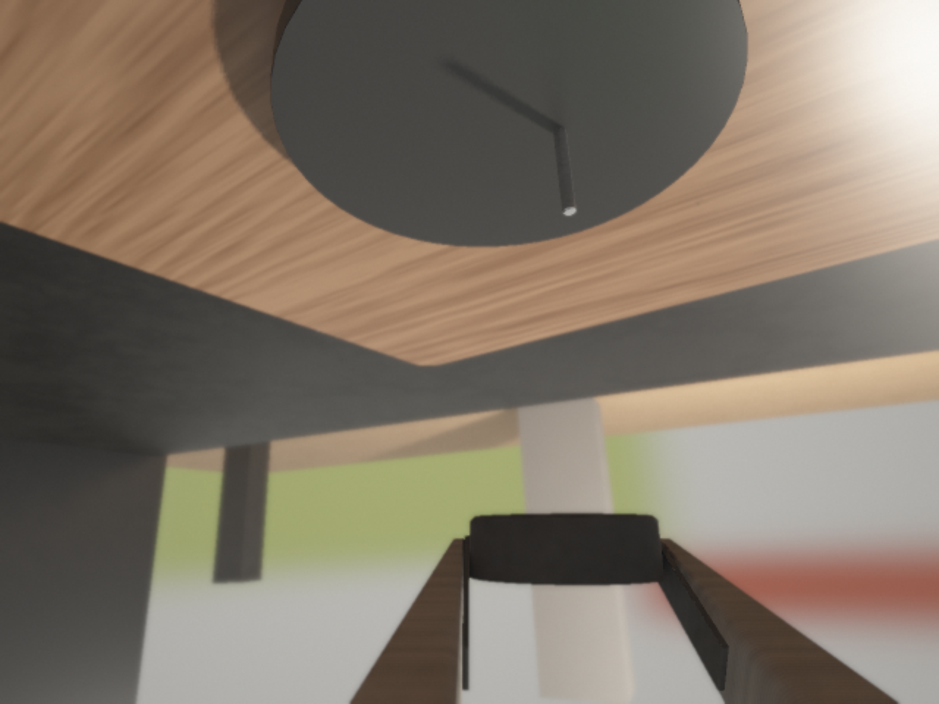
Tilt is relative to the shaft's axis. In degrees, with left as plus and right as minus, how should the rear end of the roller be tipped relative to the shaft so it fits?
-2.6°

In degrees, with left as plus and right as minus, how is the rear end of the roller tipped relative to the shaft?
+2.6°

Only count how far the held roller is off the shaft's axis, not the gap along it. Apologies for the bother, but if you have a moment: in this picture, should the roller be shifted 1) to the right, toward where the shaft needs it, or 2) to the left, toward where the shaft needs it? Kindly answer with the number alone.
1

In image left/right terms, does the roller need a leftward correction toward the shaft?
No

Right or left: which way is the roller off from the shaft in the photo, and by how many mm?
Left, 8.0 mm
